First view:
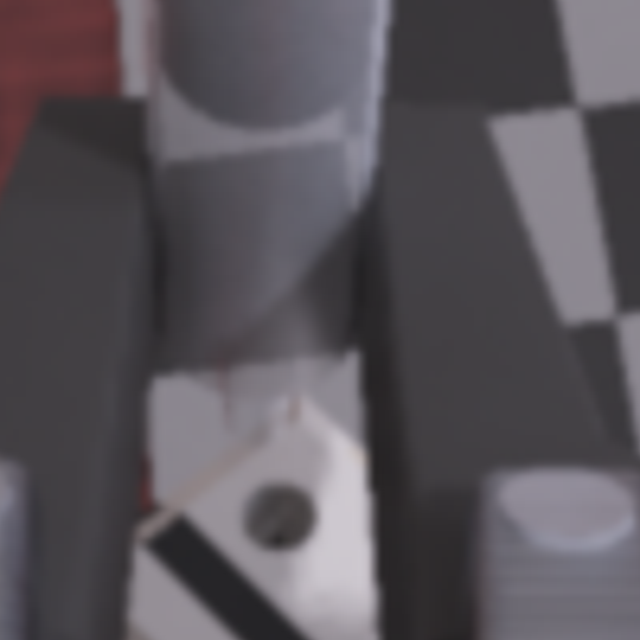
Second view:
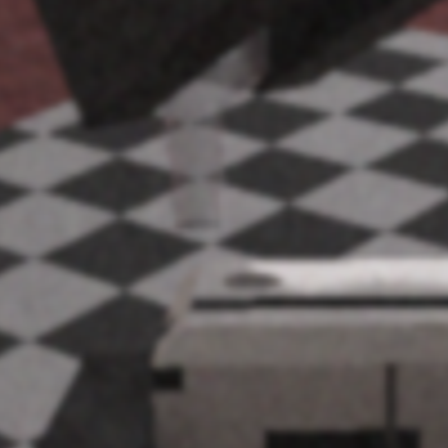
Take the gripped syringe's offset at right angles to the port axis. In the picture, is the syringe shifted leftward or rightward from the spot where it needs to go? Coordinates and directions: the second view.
It's shifted leftward.

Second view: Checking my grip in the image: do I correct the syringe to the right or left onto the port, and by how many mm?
Right, 4.0 mm

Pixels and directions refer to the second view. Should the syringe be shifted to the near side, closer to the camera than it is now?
Yes

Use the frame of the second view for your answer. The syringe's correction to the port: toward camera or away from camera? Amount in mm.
Toward camera, 2.0 mm.
